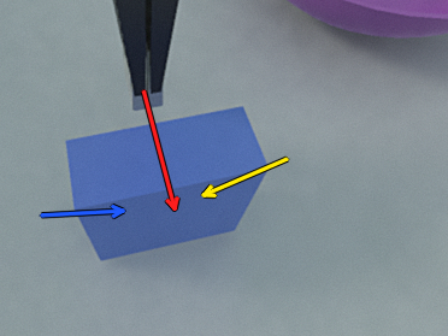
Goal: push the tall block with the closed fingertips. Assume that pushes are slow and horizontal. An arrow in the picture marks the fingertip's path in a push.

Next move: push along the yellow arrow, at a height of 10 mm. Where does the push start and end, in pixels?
From (286, 159) to (204, 194)

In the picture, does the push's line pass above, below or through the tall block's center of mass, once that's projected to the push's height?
Through it

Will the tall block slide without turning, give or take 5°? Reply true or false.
true
